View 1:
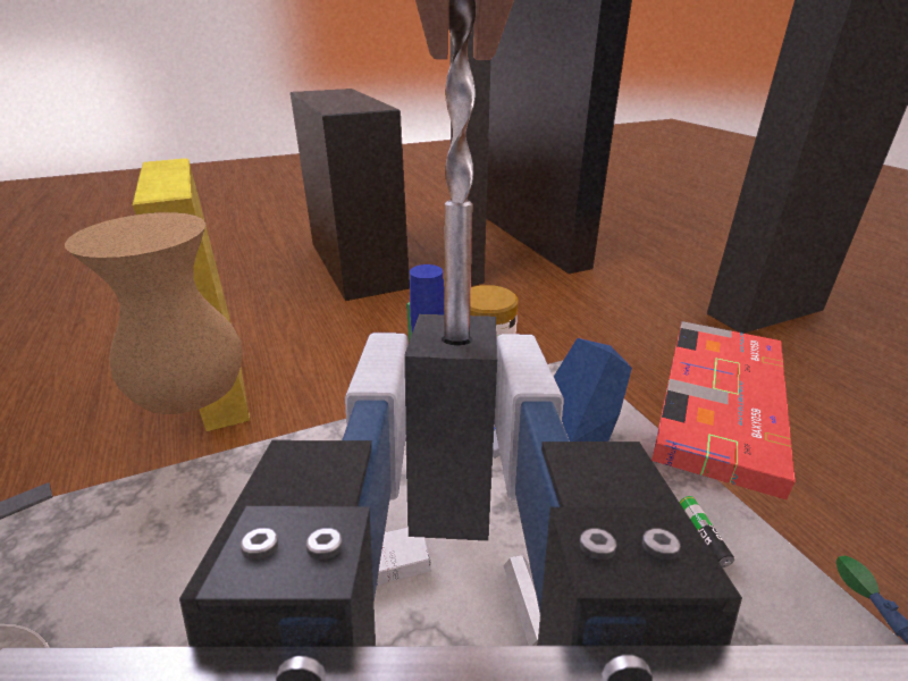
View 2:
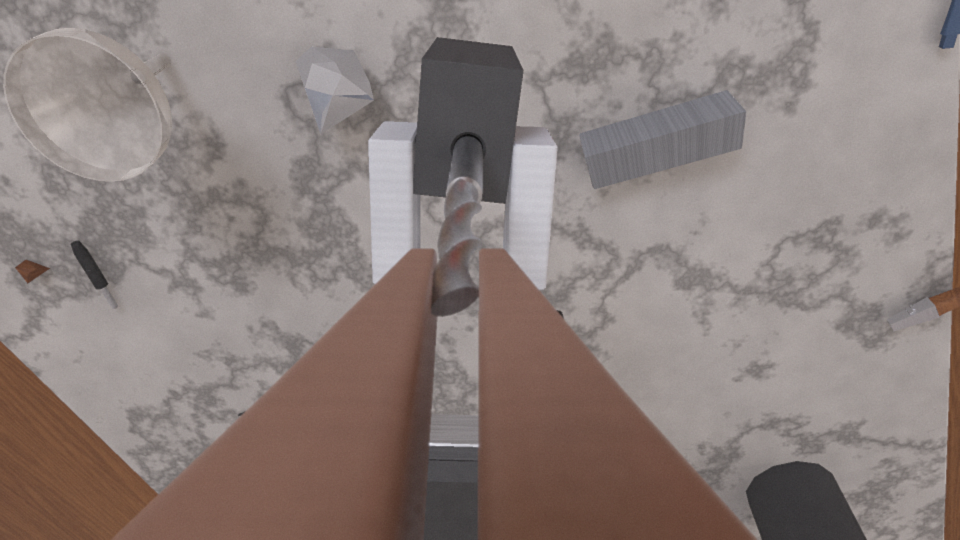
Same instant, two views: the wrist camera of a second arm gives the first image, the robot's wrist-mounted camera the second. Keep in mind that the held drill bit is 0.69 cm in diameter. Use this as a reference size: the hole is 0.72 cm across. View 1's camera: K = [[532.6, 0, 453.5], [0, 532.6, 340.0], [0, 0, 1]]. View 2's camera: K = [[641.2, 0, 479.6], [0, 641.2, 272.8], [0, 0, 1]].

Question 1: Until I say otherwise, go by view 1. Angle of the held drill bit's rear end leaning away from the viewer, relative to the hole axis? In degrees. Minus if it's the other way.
0
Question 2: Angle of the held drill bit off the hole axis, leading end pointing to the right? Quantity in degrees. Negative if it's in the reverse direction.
0
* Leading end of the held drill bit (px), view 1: (456, 338)
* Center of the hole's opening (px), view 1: (457, 339)
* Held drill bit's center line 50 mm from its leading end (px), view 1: (459, 141)
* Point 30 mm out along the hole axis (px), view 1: (458, 227)
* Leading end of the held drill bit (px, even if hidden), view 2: (468, 150)
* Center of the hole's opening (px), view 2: (468, 149)
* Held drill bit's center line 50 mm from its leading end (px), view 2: (461, 220)
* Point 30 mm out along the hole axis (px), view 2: (465, 186)
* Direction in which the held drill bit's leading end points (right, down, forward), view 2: [0.00, -0.41, 0.91]
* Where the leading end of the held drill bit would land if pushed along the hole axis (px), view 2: (468, 149)
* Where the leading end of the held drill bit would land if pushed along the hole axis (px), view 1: (456, 339)
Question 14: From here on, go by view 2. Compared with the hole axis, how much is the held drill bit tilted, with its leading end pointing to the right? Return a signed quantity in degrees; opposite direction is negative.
0
